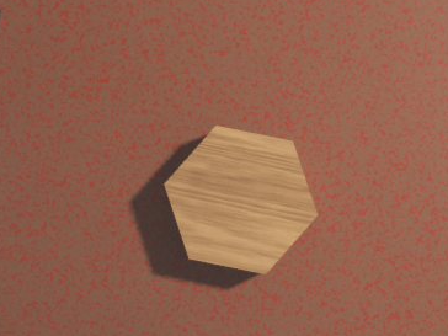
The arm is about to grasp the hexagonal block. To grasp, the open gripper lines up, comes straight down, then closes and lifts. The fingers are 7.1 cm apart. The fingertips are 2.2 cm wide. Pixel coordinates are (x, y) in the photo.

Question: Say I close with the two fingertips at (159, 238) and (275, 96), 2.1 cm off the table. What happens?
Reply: The fingers miss it, and close on air.
